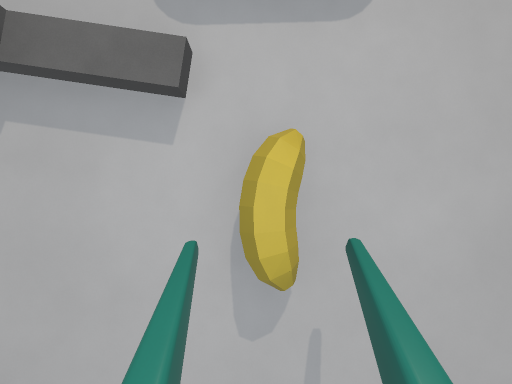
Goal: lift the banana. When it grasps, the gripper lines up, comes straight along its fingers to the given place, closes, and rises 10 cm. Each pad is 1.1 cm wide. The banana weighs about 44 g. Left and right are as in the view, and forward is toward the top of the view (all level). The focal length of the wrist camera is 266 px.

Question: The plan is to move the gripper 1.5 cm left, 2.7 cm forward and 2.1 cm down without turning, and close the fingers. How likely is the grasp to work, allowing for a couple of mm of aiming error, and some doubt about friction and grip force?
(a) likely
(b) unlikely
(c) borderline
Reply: a

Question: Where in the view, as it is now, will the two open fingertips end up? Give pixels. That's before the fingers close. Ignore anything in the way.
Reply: [179, 192] and [307, 190]
